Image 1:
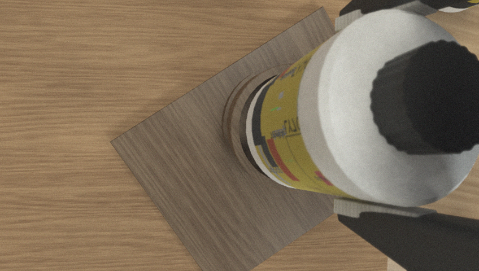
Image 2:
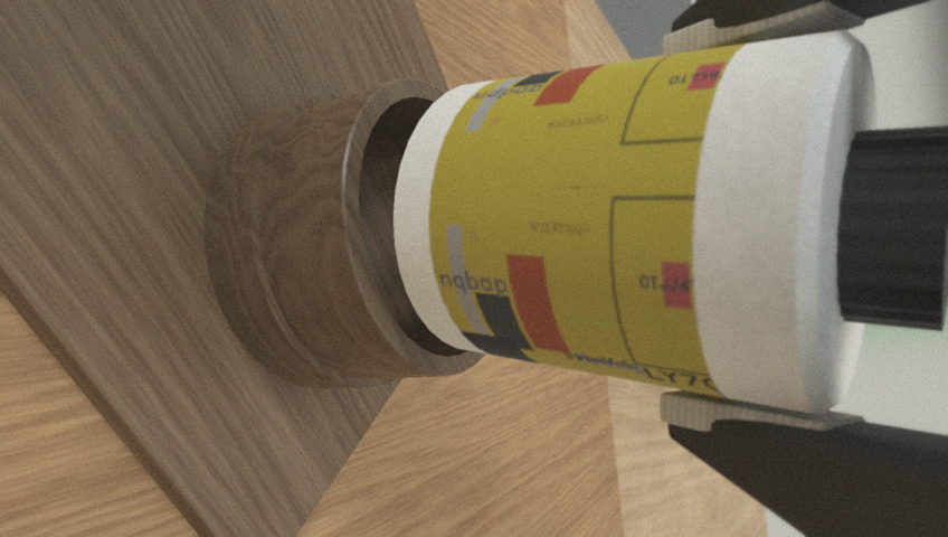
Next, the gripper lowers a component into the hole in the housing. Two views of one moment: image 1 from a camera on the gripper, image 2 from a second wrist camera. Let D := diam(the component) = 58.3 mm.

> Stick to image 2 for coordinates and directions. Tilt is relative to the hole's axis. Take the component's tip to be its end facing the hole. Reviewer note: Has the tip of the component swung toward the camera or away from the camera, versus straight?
The tip has swung 10° away from the camera.

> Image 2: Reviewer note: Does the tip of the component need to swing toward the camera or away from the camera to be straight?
The tip needs to swing 10° toward the camera.

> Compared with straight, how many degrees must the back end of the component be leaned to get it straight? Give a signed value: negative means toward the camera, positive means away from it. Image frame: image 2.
+10°

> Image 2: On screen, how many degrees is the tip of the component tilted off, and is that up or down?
9°, up

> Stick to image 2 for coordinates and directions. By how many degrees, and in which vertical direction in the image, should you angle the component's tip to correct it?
9° down

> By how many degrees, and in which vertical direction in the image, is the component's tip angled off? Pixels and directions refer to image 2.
9° up
